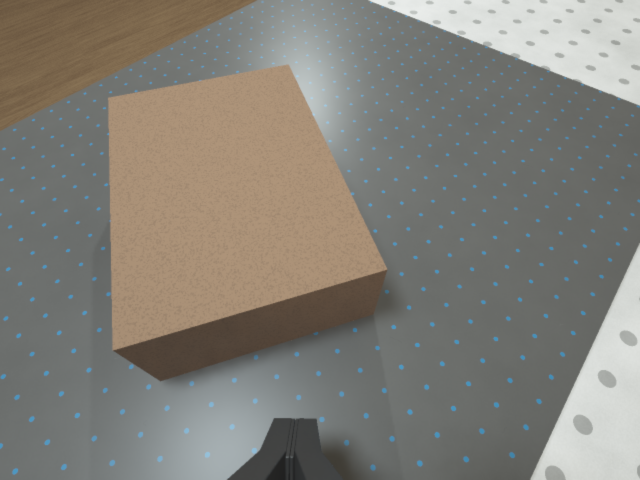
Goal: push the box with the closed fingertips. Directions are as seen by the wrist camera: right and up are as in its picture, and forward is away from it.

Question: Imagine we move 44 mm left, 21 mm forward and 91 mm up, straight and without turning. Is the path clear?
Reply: Yes.

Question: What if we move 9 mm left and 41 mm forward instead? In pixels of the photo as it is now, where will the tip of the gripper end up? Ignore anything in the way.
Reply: (282, 396)
